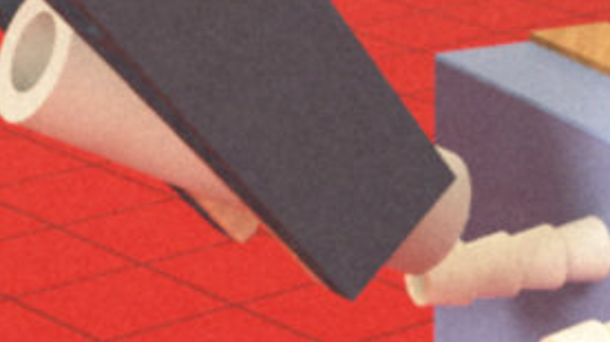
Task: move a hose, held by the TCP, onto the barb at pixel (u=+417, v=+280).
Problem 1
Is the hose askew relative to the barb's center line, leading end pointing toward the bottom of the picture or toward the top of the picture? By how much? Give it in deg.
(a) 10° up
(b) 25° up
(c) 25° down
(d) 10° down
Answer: c
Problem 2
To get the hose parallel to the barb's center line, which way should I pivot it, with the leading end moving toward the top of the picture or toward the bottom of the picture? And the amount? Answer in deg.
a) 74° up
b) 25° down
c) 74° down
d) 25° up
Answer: d
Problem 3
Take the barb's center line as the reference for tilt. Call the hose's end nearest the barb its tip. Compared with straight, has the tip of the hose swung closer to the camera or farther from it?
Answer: farther
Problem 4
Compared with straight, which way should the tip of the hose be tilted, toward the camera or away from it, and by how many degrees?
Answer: Toward the camera, 12°
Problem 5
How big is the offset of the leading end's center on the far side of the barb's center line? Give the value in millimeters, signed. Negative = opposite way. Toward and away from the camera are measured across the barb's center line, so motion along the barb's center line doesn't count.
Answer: -9.8
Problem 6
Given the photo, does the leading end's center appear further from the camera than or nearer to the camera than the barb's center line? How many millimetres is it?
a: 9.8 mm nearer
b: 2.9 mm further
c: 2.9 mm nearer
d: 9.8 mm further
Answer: a
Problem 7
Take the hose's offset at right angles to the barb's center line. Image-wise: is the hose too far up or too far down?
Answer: Too far up
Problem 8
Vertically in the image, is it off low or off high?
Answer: High
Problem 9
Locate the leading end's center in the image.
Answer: x=431, y=214
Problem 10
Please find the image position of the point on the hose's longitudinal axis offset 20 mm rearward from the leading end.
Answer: x=233, y=134
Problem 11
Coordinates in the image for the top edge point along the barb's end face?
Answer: x=412, y=254
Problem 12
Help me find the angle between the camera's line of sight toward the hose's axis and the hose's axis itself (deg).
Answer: 55
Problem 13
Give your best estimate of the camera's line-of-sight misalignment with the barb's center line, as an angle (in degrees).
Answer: 63
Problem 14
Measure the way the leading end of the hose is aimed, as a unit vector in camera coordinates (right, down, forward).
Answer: [0.73, 0.21, 0.65]
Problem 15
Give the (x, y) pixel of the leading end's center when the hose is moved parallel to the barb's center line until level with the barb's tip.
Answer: x=458, y=210
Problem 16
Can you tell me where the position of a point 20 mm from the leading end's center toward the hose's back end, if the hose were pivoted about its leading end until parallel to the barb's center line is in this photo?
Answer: x=208, y=251
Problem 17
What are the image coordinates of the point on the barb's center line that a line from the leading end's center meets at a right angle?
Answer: x=391, y=284
